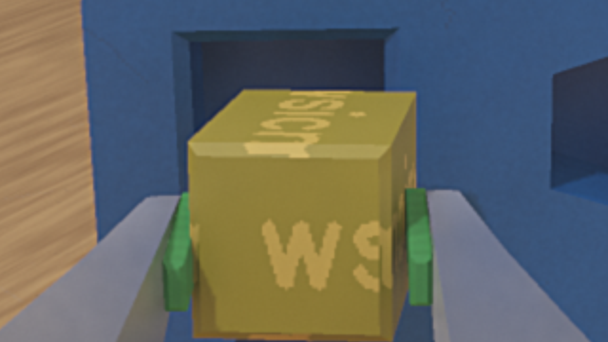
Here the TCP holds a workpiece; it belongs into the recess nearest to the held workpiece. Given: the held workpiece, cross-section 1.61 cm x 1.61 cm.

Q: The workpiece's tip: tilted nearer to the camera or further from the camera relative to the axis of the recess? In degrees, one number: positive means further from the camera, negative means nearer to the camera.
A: 7
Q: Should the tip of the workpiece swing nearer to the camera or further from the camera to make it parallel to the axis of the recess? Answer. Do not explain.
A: Nearer
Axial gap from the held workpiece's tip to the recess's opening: 8.6 mm
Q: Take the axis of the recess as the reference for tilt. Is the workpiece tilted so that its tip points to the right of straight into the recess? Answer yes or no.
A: yes
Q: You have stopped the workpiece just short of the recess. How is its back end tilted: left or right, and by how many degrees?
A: Left, 8°
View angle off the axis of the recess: 20°
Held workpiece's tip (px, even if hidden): x=332, y=173
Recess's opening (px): x=289, y=137
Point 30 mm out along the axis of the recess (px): x=273, y=262
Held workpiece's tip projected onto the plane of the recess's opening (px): x=333, y=142
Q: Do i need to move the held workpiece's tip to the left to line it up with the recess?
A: Yes
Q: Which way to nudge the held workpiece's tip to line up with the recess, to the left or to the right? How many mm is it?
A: 4.4 mm left
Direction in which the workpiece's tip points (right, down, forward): [0.06, -0.16, 0.99]
